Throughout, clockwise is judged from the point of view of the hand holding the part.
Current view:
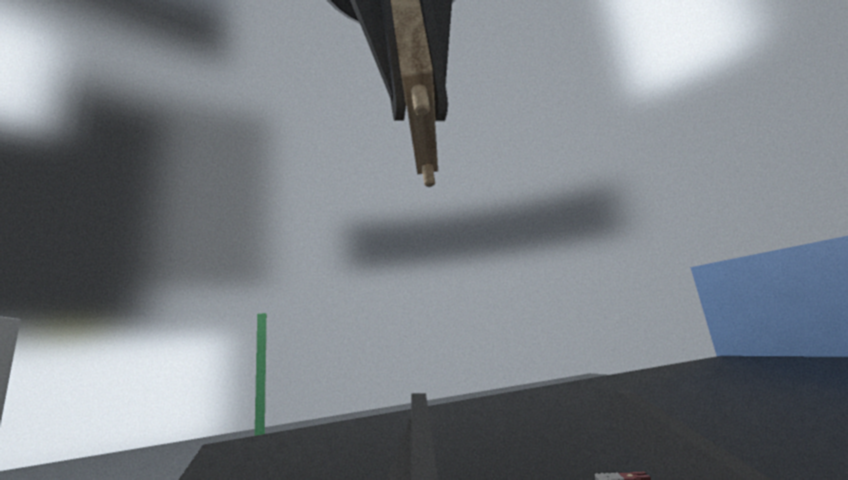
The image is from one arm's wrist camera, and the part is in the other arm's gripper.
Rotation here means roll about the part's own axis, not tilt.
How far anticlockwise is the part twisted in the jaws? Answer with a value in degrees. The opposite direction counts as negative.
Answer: -14
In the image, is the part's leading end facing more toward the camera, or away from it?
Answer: Toward
